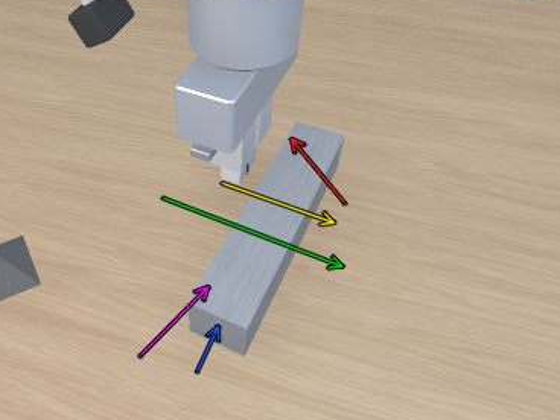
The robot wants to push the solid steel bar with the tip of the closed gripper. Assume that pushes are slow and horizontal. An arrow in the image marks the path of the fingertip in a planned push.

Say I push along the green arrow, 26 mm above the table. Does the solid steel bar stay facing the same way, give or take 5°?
No
